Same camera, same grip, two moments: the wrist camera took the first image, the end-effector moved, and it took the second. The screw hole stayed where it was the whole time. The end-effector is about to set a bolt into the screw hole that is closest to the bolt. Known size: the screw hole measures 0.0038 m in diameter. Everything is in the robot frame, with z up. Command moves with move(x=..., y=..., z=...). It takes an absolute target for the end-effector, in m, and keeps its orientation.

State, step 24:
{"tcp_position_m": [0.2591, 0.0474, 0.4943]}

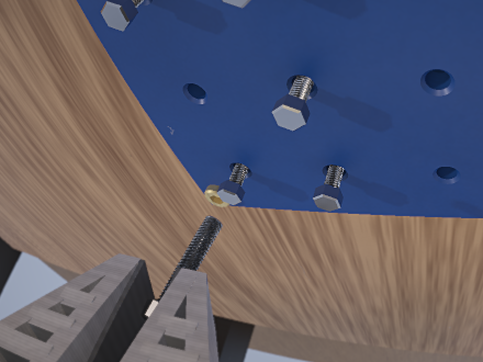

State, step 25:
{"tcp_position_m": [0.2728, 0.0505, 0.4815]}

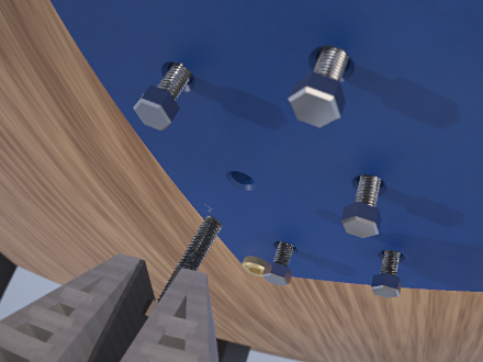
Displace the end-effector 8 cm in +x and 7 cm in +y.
move(x=0.3528, y=0.1205, z=0.4815)
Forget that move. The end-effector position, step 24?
[0.2591, 0.0474, 0.4943]
